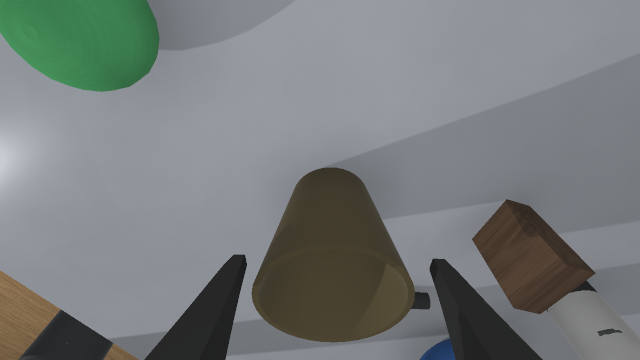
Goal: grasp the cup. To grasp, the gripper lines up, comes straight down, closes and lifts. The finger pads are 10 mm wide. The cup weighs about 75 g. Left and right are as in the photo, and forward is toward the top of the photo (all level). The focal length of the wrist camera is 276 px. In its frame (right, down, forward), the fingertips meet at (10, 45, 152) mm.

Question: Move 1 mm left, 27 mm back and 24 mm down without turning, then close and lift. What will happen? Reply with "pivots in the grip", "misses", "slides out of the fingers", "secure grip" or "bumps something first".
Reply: secure grip

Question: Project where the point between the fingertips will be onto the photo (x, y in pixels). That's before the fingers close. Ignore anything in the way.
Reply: (333, 259)

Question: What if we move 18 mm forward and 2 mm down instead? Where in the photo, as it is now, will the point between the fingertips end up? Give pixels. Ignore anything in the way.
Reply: (339, 235)

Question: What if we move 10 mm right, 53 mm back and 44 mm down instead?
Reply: (346, 262)

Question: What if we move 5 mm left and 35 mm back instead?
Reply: (328, 299)

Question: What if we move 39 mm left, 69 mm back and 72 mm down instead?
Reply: (289, 248)

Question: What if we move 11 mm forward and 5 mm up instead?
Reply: (339, 254)

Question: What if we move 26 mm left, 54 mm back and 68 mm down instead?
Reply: (303, 239)

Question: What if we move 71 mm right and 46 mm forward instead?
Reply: (497, 195)

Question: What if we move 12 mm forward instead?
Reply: (339, 246)
